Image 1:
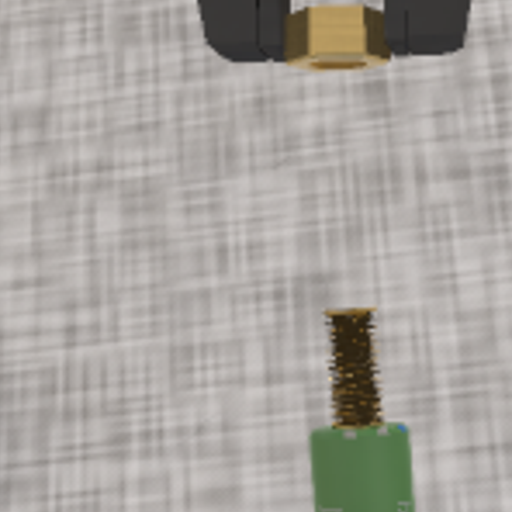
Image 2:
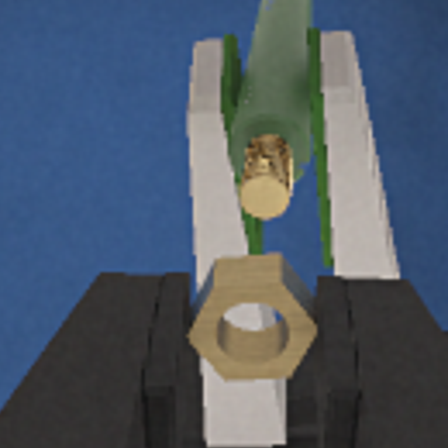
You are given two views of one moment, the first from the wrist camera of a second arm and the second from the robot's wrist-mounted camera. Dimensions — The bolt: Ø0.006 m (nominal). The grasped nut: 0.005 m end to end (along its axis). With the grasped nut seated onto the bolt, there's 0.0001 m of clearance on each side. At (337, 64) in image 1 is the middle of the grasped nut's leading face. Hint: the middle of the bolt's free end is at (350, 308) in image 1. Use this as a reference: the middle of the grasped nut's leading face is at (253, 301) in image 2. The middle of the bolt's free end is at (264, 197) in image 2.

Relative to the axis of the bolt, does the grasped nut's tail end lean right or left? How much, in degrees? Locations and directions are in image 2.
right, 3°

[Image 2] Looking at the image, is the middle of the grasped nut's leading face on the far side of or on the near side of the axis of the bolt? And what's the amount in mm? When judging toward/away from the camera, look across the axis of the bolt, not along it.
near side, 2.6 mm

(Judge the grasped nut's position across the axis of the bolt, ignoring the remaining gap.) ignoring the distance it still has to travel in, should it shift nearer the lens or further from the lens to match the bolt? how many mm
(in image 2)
further from the lens, 2.6 mm

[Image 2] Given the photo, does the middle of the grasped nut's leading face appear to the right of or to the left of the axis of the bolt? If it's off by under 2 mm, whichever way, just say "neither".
neither

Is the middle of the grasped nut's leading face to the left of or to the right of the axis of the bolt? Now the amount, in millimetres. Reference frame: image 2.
right, 0.1 mm

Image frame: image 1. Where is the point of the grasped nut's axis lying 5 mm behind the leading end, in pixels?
(336, 15)

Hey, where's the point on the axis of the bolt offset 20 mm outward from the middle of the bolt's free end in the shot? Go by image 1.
(336, 114)

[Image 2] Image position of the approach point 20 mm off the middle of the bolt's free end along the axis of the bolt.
(253, 292)

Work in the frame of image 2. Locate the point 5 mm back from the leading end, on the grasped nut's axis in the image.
(252, 333)

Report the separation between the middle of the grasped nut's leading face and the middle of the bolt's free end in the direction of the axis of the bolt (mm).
25.4 mm

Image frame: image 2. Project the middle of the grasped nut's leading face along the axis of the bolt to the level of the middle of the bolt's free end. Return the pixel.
(267, 177)

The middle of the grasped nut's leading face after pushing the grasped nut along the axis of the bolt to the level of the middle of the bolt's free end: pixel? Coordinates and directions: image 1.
(355, 307)
